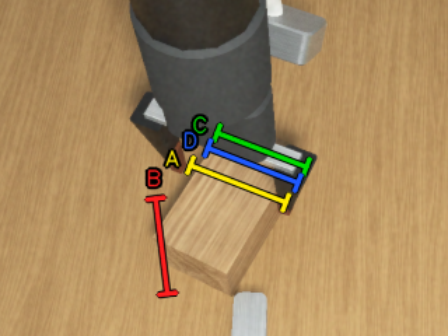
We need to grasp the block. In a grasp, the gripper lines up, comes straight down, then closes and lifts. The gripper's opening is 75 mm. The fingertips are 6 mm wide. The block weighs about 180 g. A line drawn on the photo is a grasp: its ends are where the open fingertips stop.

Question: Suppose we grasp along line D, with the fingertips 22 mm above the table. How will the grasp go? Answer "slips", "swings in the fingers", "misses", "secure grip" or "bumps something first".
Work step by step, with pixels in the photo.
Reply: Open fingertips: (207, 148) and (297, 182)
Way in: clear.
The fingers overlap it by 24 mm from their tips.
Width at the pads: 58 mm
Once gripped, the pads press on it head-on.
Weight: about 180 g
Center of mass: (231, 205), 37 mm horizontally from the middle of where it's gripped
The pads can hold that.
Answer: secure grip
